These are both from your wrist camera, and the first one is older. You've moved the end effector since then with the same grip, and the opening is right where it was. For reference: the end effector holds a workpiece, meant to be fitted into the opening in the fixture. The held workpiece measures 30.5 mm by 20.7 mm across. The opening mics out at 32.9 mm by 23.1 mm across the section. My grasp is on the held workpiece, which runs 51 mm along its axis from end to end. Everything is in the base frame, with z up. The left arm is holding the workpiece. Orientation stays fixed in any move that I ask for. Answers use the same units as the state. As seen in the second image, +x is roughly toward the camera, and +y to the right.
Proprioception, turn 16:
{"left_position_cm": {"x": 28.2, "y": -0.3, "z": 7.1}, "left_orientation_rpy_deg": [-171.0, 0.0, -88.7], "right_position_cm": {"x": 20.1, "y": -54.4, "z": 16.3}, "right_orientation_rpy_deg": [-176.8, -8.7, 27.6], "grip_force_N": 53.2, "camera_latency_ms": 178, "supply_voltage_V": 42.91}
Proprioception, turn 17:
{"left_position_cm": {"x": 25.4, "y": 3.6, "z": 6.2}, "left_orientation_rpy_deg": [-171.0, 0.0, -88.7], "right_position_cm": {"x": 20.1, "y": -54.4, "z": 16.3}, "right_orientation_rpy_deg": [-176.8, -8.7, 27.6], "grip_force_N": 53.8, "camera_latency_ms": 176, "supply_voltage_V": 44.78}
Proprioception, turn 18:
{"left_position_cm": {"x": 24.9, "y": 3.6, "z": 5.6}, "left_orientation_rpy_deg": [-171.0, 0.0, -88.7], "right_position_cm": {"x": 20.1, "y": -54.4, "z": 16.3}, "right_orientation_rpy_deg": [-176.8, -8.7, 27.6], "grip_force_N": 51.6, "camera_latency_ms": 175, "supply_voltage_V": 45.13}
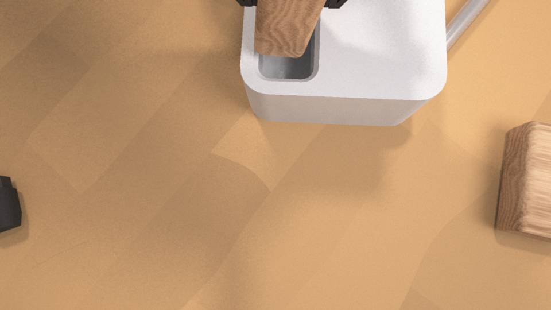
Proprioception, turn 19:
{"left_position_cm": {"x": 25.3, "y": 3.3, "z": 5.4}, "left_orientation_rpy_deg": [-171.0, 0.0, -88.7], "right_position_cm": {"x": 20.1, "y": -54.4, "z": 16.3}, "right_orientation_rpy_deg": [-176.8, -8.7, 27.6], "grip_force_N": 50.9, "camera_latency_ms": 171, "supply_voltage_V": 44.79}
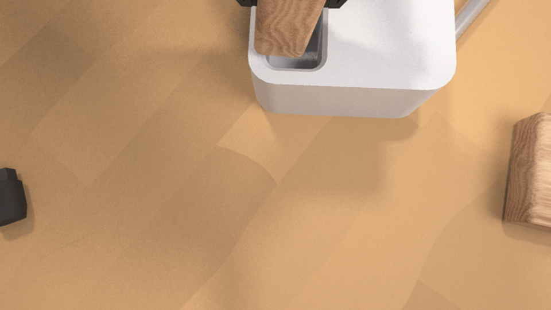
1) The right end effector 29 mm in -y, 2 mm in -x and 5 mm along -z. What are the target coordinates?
{"x": 19.9, "y": -57.3, "z": 15.8}

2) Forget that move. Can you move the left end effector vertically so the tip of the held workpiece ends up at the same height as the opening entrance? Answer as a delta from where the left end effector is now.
{"x": 0.0, "y": 0.0, "z": -0.1}
